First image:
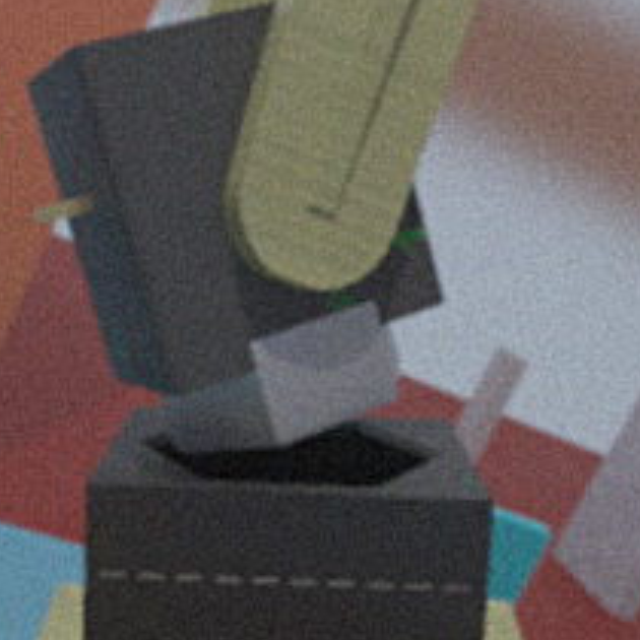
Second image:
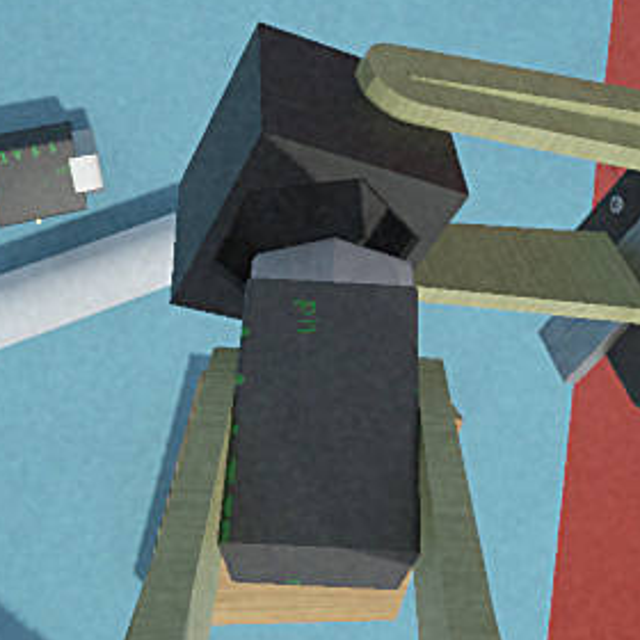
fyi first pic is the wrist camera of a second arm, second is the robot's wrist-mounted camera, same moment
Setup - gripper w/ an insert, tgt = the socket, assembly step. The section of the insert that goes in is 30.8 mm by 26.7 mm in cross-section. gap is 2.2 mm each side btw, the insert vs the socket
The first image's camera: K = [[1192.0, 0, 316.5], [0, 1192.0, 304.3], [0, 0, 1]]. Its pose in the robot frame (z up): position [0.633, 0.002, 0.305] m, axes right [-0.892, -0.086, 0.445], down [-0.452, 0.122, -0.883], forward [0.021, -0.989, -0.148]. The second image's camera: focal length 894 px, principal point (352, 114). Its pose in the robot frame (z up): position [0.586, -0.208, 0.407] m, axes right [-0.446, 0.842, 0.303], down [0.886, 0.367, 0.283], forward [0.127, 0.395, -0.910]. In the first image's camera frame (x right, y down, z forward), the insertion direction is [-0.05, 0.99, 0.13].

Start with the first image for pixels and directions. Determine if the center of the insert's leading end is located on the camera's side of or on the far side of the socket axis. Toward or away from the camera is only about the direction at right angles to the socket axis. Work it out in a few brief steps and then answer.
The first image: leading end at (294, 411), socket at (291, 447)
The second image: leading end at (331, 276), socket at (315, 251)
Let g be the gap along the axis, d the offset away from the first image's camera, and s the offset to the right in the first image
s ≈ 0.1 mm
In the first image it looks 4.3 mm out along the axis: 0.97 g + 0.24 d = 4.3
In the second image it looks 2.5 mm across the axis (right is positive): -0.88 d + 0.48 s = 2.5
Solving: g = 5.1 mm, d = -2.8 mm
Answer: Camera's side
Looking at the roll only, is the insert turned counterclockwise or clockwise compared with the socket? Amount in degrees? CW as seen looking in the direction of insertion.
Counterclockwise, 24°
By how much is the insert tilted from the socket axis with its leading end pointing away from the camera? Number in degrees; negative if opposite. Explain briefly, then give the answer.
If it were straight, the insert would be seen about 78° from end-on
It's seen about 78° from end-on
Its tail end leans 78 - 78 = 0°
Answer: 0
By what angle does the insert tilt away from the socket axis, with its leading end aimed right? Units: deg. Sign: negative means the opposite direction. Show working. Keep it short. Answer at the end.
Leading end at (294, 411)
30 mm back along its center line: (226, 169)
If it were straight, that would be at (306, 161)
The difference has a component of 78.9 px left
At about 8.54 px/mm, that's 78.9 / 8.54 = 9.2 mm
Its tail end leans asin(9.2 / 30) = 18° that way, so its leading end points right
Answer: 18
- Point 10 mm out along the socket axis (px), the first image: (295, 367)
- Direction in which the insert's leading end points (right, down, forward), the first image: [0.26, 0.96, 0.14]
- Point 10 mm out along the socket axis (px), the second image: (319, 295)
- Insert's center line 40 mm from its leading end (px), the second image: (319, 523)
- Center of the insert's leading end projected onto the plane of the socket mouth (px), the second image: (329, 255)
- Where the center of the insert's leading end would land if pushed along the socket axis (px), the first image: (292, 453)
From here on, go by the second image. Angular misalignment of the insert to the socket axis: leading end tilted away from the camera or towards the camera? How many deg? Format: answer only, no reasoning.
Towards, 16°
